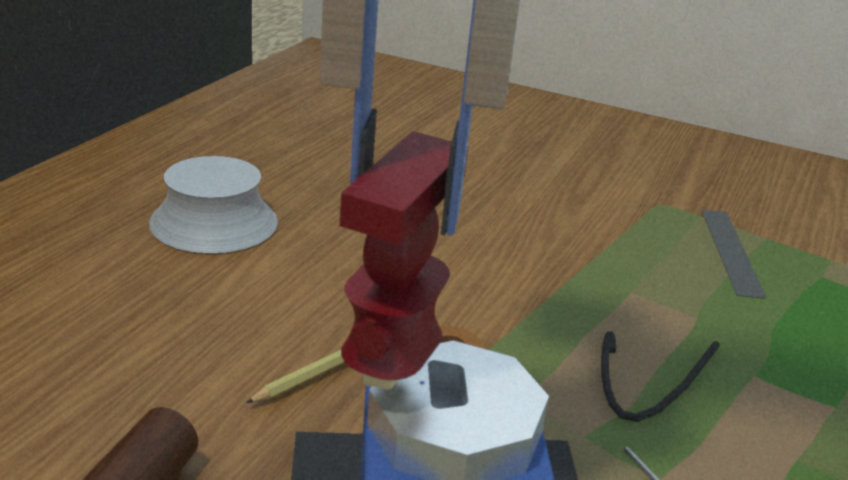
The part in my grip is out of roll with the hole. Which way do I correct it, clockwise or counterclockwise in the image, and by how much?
Counterclockwise, by 26°.
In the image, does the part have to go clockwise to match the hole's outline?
No.
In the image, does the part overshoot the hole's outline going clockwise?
Yes.
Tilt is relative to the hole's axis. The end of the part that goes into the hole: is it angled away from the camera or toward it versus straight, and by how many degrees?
Away from the camera, 2°
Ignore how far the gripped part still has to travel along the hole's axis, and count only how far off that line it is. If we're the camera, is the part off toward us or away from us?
toward us
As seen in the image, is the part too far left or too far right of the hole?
Too far left
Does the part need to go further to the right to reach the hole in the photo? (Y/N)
Y
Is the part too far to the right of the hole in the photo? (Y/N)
N
